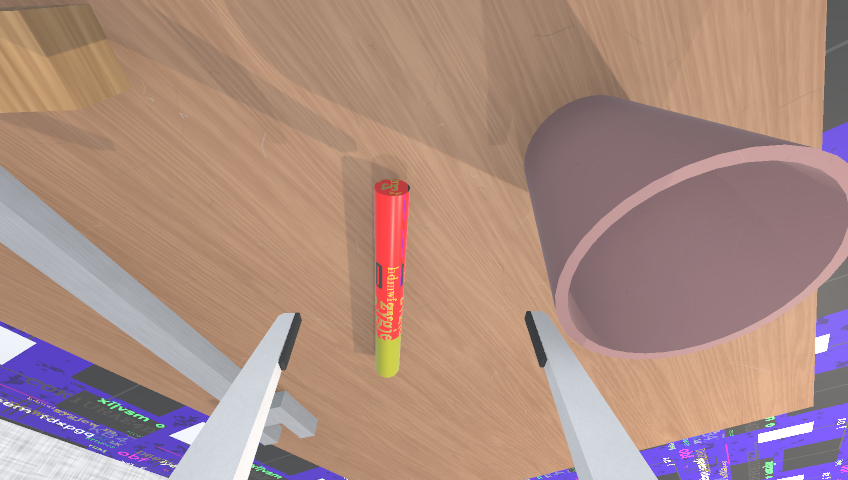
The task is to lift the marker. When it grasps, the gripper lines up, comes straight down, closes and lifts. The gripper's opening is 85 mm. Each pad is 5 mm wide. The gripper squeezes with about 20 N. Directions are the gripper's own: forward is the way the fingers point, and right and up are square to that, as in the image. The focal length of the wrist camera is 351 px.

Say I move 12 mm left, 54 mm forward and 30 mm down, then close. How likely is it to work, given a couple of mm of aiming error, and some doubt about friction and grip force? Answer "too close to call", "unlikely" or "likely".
likely
